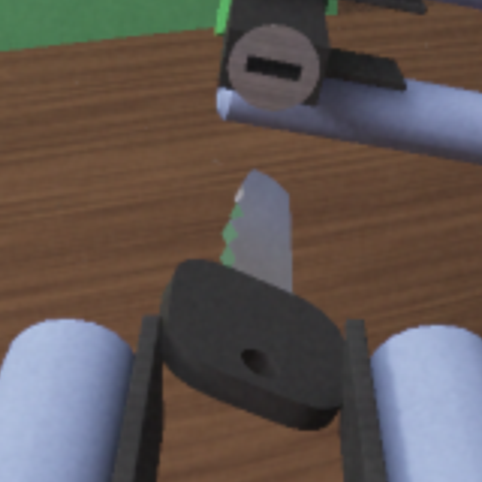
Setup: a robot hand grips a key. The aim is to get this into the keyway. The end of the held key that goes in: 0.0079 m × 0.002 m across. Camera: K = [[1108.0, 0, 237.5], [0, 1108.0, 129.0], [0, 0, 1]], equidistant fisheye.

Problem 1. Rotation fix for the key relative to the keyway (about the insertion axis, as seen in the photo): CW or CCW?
CCW
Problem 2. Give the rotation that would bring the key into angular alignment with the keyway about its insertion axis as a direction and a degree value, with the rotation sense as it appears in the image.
anticlockwise 14 deg
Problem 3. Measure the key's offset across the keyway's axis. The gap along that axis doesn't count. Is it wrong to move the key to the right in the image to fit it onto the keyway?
No
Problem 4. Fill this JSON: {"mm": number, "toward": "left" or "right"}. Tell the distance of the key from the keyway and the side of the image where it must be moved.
{"mm": 2.2, "toward": "right"}
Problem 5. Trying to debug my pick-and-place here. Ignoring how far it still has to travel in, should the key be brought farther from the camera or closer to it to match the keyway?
Closer
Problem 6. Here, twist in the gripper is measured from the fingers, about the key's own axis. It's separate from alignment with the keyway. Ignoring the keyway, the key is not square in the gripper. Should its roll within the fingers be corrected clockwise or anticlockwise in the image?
Anticlockwise
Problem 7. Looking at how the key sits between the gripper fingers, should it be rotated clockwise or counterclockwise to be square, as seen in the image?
Counterclockwise
